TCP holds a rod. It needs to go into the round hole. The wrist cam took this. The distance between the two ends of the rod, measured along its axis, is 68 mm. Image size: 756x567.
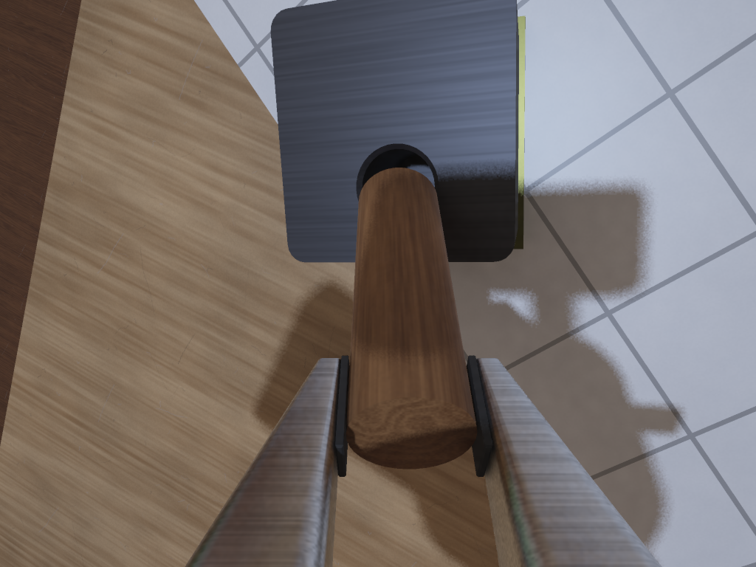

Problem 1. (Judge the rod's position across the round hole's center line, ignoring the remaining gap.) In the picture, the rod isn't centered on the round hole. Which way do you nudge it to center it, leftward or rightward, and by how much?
Leftward, 2.6 mm

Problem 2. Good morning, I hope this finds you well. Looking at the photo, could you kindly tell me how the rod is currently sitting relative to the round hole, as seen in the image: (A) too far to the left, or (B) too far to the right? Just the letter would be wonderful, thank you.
B

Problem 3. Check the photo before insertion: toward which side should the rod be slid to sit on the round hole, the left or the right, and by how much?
The left, 2.6 mm

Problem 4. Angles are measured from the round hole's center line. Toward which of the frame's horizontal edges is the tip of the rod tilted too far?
Toward the top edge

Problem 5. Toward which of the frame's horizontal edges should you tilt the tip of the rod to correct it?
Toward the bottom edge

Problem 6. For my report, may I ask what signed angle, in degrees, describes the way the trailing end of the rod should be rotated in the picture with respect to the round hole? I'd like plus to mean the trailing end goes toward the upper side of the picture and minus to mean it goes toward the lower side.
+30°

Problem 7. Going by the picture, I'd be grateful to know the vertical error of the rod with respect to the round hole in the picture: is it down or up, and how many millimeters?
Down, 3.9 mm

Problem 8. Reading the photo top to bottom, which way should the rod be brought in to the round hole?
Toward the top

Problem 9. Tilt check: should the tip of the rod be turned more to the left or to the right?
right

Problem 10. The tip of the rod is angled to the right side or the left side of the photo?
It is angled to the left side.

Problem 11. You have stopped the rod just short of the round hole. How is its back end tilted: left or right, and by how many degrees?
Right, 14°
